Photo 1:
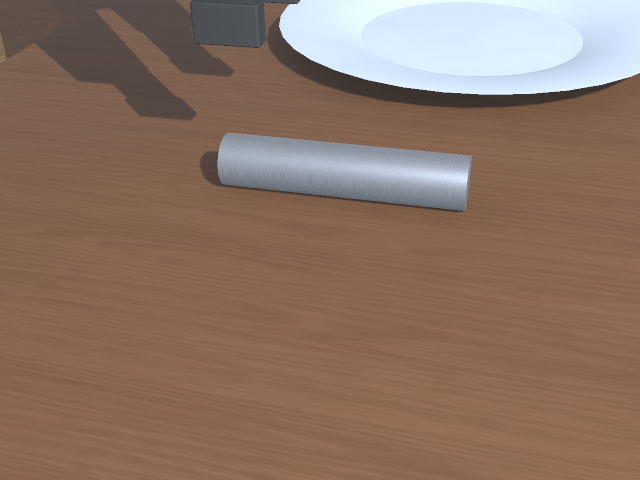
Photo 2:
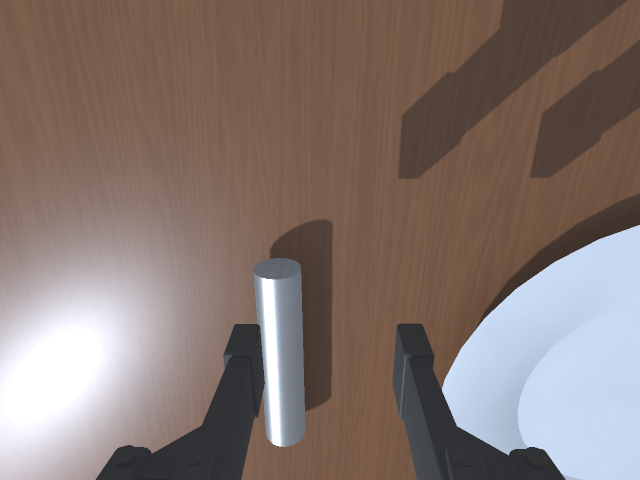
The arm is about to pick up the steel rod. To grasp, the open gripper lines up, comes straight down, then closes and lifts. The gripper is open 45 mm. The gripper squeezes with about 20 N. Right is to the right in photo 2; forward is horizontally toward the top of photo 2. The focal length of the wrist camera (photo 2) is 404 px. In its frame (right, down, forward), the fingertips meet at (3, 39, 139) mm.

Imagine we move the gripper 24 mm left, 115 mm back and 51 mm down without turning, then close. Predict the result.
The fingers miss it, and close on air.

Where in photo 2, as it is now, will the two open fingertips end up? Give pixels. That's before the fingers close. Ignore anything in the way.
(245, 459) and (324, 459)

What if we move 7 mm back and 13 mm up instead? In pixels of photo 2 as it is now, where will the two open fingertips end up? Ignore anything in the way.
(258, 399) and (398, 399)

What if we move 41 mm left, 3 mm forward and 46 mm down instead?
(187, 281) and (287, 281)
